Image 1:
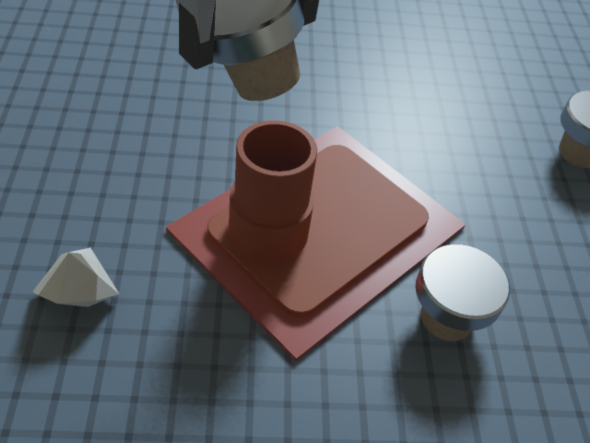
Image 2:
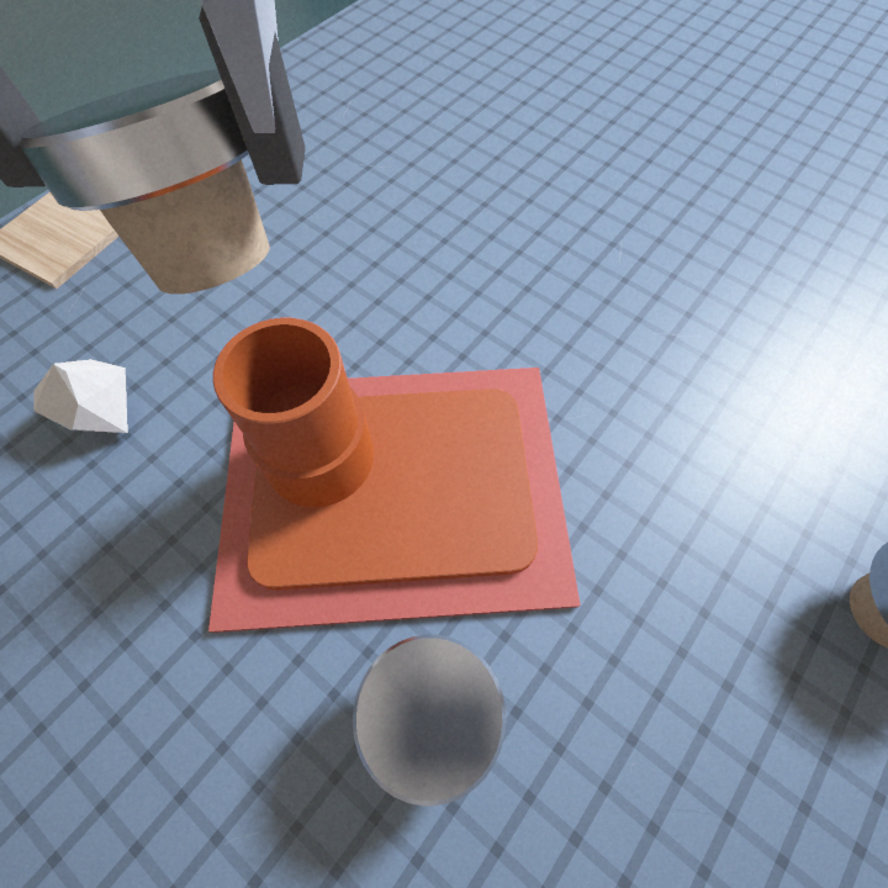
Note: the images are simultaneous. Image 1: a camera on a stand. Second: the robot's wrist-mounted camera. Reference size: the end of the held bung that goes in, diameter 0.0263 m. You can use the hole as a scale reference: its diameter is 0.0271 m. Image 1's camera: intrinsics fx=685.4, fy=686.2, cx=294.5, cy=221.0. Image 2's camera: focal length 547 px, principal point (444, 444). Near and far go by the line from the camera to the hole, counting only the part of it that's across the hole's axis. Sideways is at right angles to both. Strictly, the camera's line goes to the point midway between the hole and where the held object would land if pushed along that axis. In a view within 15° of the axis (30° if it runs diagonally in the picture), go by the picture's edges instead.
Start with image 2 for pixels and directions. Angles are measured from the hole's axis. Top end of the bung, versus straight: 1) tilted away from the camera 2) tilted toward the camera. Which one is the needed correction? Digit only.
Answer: 2
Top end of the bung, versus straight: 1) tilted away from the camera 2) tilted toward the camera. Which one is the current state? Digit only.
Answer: 1
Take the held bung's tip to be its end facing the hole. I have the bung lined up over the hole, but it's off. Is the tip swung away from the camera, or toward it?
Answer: Toward the camera.
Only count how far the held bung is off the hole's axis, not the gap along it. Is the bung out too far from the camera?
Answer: Yes
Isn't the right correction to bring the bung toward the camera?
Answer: Yes
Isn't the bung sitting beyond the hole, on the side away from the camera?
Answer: Yes
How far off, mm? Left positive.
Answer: 2.4 mm
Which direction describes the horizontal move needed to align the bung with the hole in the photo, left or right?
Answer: Right
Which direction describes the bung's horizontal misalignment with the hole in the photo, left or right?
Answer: Left
